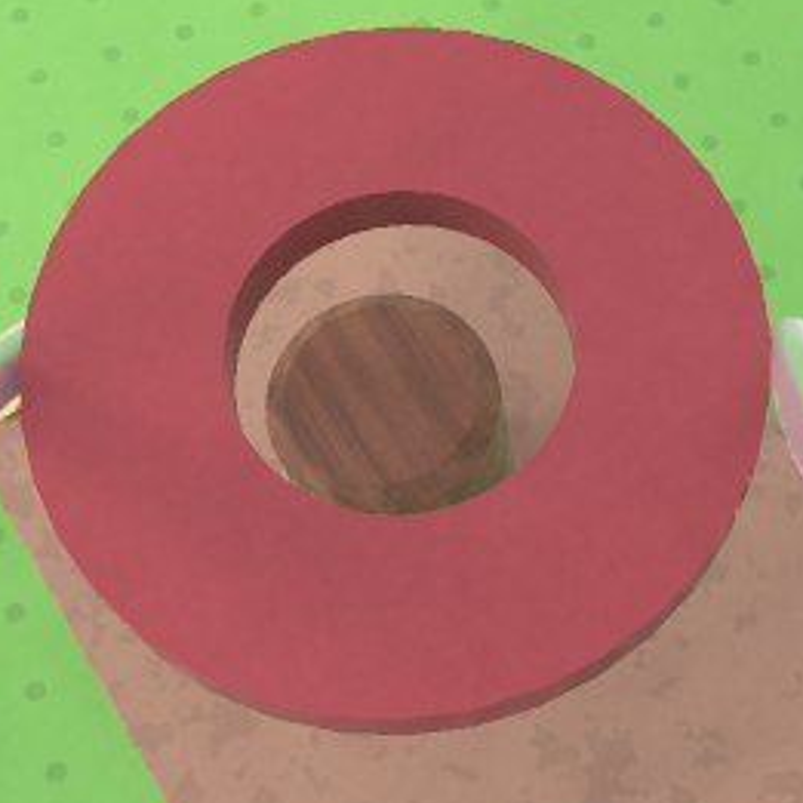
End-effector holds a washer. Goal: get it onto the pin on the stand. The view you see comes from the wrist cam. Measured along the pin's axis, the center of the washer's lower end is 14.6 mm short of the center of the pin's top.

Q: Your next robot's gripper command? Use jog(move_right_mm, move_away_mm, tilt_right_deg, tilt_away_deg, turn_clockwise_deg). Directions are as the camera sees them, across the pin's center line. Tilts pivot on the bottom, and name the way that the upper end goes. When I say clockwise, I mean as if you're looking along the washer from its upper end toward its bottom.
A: jog(-2.5, 5.2, -2, 0, 0)
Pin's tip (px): [380, 393]
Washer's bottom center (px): [406, 377]
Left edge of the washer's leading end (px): [48, 485]
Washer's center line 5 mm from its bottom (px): [402, 354]
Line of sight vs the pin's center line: 21.9 deg
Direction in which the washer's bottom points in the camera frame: [-0.06, 0.38, 0.92]
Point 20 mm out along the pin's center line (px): [350, 306]
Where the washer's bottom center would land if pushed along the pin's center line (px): [424, 435]
